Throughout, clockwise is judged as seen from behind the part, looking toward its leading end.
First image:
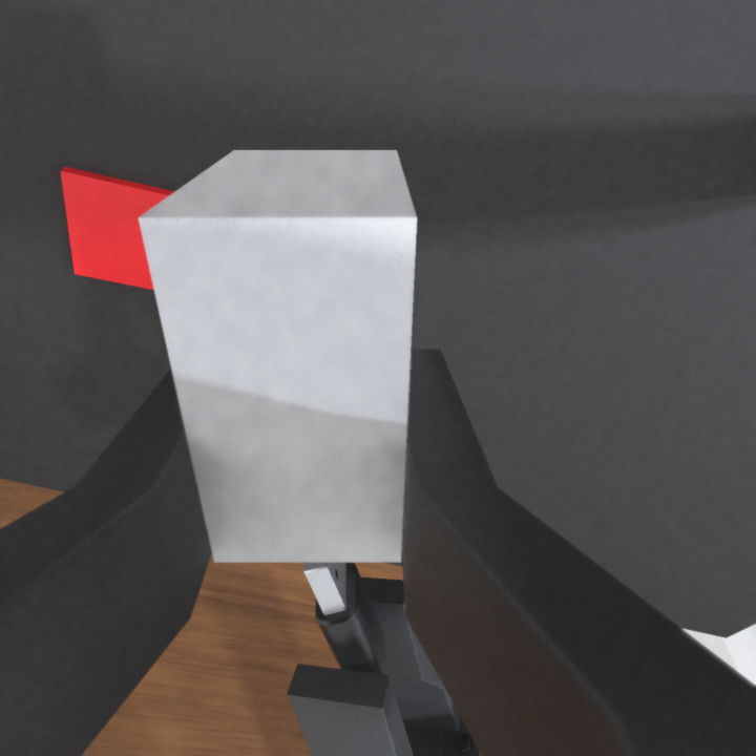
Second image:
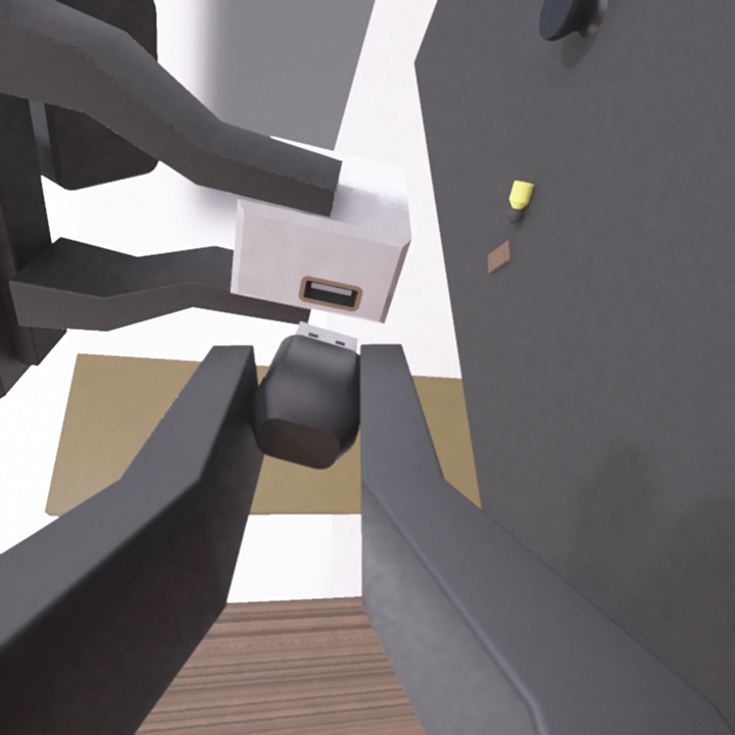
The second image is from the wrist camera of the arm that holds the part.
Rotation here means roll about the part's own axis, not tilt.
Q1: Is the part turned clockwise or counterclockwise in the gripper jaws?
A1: clockwise
